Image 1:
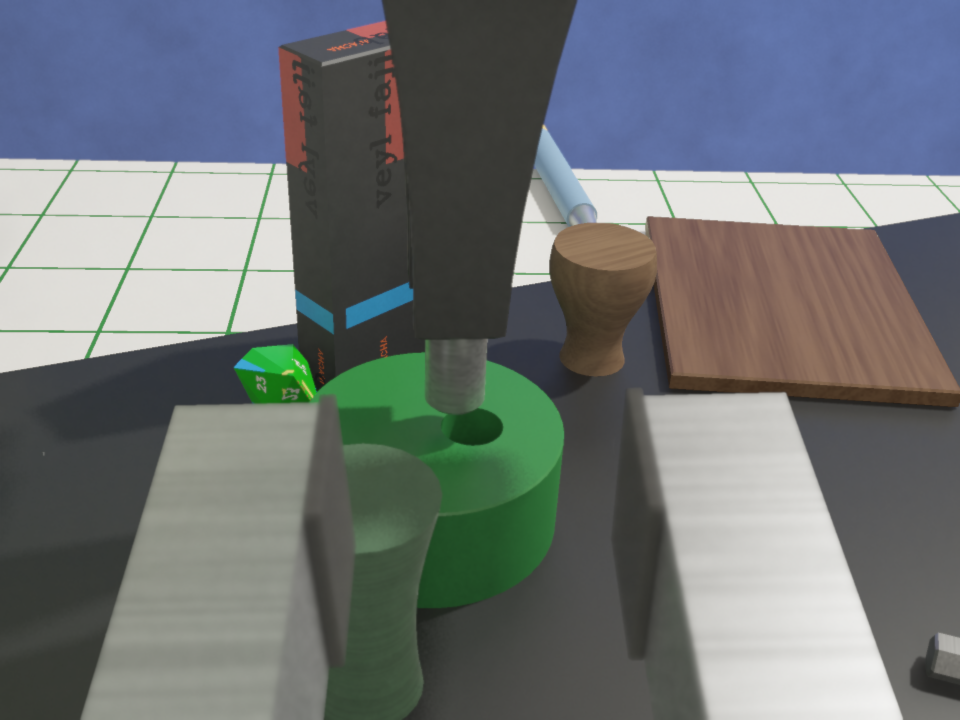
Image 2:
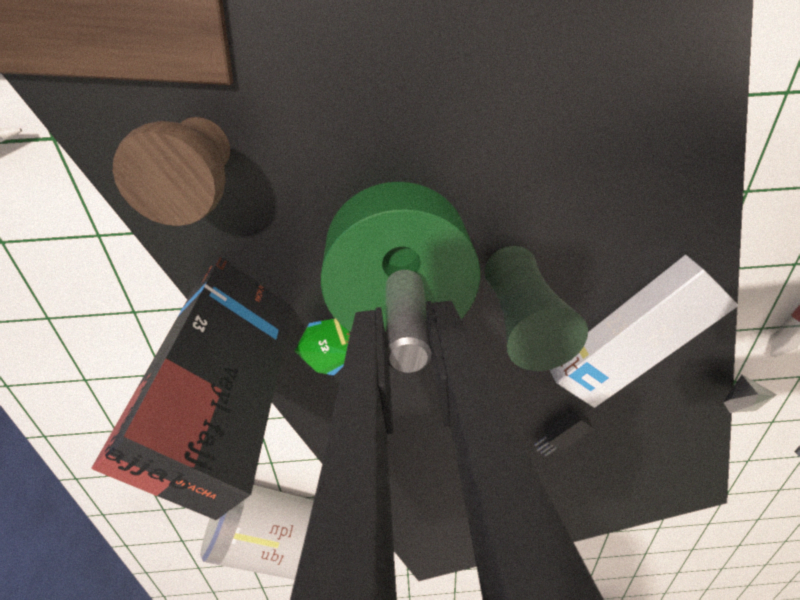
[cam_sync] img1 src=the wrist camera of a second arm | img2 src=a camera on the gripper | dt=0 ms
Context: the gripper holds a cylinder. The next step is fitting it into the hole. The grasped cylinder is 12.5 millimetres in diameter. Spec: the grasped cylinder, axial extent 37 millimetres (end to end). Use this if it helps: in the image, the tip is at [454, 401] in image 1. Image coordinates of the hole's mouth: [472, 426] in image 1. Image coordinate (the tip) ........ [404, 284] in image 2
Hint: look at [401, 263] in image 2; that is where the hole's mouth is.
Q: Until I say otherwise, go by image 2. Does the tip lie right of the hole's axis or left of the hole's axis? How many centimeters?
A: Right, 0.01 cm
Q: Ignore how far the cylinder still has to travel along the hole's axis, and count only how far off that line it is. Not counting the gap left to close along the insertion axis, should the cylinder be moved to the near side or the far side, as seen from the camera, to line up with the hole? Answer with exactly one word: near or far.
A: near
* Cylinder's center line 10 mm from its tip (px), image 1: [455, 360]
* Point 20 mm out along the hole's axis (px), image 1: [475, 347]
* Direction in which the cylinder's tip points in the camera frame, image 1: [-0.04, 0.85, 0.53]
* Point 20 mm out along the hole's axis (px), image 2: [405, 296]
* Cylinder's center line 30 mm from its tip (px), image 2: [407, 341]
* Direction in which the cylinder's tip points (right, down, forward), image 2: [-0.02, -0.57, 0.82]
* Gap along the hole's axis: 0.69 cm
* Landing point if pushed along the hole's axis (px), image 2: [403, 273]
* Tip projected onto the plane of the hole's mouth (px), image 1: [453, 427]
